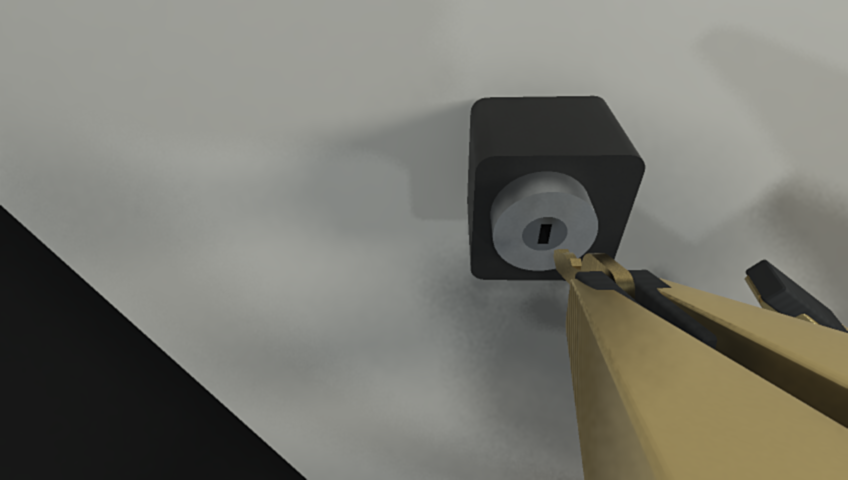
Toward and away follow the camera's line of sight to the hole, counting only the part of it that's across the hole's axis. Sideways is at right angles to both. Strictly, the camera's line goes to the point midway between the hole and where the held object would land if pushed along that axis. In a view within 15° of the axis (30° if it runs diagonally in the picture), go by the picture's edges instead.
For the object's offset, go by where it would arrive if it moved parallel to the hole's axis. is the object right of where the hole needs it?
yes

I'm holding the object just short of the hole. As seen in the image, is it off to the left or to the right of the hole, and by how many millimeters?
To the right, 2 mm

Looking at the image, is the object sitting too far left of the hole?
No

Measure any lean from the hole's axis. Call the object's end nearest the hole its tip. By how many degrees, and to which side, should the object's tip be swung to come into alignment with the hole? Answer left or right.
13 degrees, right

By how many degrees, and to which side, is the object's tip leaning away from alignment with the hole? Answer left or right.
13 degrees, left

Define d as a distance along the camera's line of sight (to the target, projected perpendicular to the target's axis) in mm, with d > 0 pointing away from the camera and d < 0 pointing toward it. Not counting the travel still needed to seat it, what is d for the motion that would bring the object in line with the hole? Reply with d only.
-2

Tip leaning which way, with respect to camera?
Away from the camera.

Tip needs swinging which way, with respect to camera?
Toward the camera.

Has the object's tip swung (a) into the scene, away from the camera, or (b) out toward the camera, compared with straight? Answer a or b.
a
